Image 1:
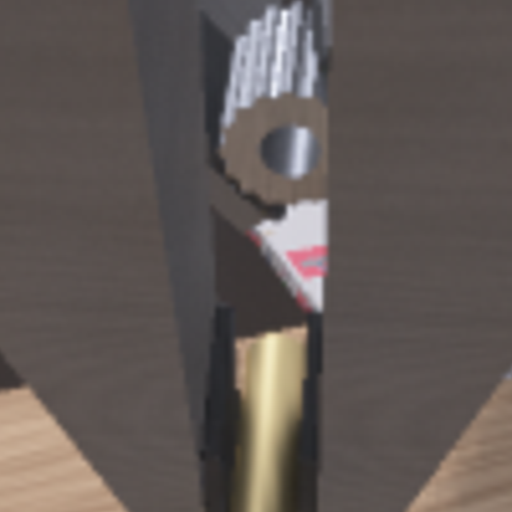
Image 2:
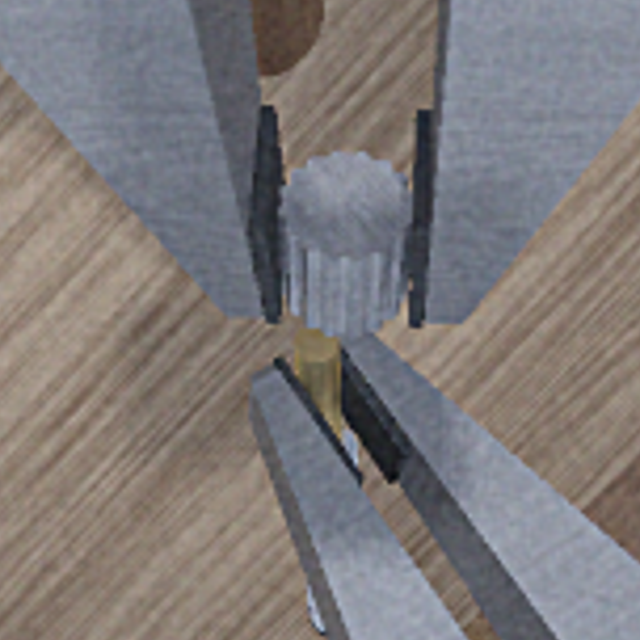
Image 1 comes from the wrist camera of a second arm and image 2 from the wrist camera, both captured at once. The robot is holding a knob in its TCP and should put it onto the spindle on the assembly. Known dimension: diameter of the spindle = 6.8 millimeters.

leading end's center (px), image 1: [289, 151]
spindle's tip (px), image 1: [277, 358]
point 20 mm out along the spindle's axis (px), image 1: [288, 236]
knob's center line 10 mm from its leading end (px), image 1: [296, 96]
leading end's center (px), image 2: [344, 284]
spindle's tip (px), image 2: [316, 342]
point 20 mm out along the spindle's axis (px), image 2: [310, 261]
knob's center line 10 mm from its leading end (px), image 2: [346, 237]
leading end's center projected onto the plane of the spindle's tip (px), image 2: [347, 383]
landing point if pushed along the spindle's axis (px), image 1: [276, 299]
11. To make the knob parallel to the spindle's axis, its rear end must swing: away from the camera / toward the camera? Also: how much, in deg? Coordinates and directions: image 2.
1° away
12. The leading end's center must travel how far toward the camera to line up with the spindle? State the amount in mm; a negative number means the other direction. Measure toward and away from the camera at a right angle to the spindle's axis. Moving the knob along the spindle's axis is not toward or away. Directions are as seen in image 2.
-7.2
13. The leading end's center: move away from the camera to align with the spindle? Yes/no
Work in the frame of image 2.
yes
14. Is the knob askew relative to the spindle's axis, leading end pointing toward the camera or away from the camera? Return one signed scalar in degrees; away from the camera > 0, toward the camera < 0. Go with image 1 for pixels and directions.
2
